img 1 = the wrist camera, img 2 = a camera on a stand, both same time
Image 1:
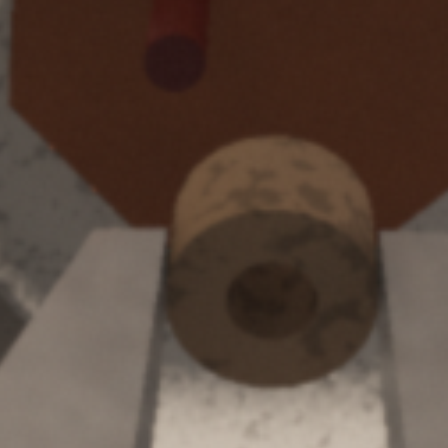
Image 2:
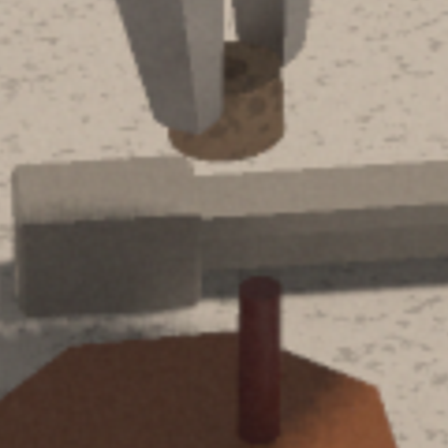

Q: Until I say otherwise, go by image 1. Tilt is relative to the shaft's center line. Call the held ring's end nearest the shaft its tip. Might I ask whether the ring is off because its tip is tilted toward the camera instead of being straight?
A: Yes
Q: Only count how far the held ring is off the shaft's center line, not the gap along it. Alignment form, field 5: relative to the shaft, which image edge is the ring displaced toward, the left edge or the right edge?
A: Right edge
